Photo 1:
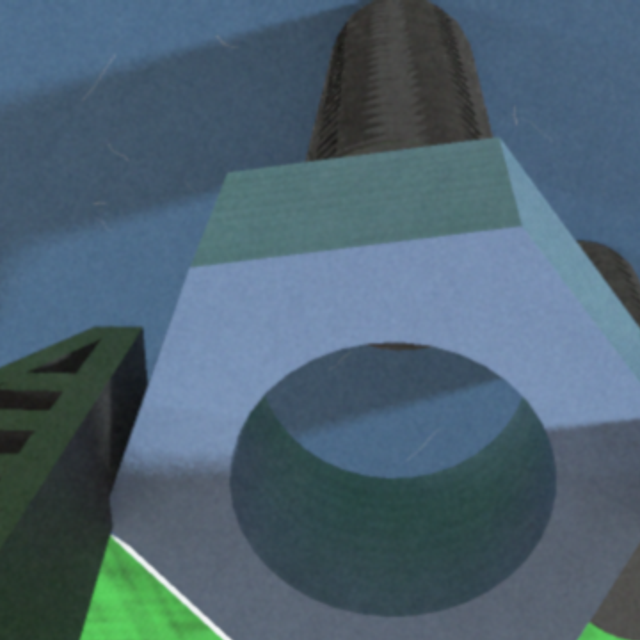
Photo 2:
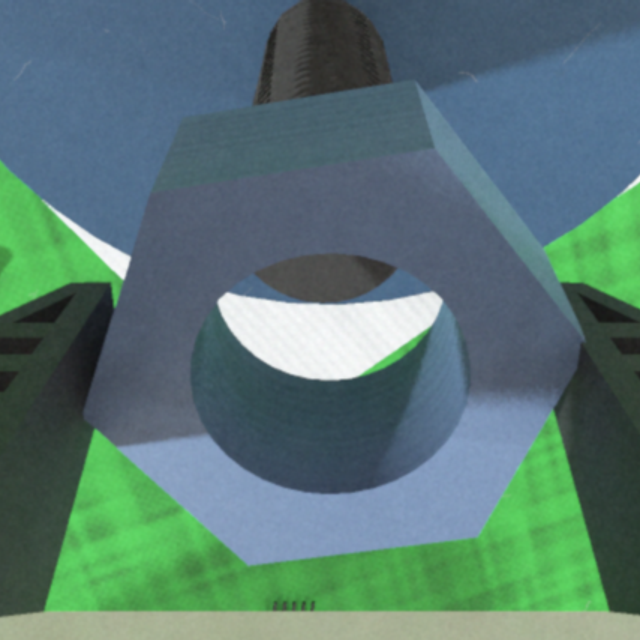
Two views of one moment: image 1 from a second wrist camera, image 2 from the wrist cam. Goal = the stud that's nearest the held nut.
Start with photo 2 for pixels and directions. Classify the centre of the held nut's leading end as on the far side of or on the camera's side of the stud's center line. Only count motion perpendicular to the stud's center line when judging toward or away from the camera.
Camera's side
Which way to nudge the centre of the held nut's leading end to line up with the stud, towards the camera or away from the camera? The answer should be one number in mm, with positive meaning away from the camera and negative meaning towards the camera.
+2.2
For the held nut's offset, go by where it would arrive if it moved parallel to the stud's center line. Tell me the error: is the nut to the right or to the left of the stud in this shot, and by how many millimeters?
To the right, 0.7 millimeters
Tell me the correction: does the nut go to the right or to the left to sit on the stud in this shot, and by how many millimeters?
To the left, 0.7 millimeters
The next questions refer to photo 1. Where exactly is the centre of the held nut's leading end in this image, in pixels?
[394, 363]
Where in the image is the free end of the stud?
[401, 253]
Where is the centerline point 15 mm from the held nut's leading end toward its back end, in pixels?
[393, 451]
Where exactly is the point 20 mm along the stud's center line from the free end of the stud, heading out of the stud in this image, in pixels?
[402, 337]
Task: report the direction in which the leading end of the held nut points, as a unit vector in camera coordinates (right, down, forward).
[0.00, -0.50, 0.86]
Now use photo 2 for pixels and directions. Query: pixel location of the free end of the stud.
[323, 222]
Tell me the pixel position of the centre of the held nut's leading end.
[329, 279]
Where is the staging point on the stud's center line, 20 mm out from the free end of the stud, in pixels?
[323, 295]
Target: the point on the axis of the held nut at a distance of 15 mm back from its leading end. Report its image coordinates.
[330, 351]
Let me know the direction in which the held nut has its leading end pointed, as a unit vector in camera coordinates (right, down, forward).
[0.00, -0.50, 0.86]
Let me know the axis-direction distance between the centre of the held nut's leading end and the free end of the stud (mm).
20.8
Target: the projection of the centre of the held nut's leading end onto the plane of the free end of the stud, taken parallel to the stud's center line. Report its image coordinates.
[329, 205]
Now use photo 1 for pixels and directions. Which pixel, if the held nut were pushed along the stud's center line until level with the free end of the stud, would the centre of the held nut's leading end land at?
[394, 273]
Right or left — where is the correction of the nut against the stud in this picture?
Right
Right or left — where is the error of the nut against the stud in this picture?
Left
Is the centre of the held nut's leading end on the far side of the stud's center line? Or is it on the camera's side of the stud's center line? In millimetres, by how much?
2.2 mm to the far side
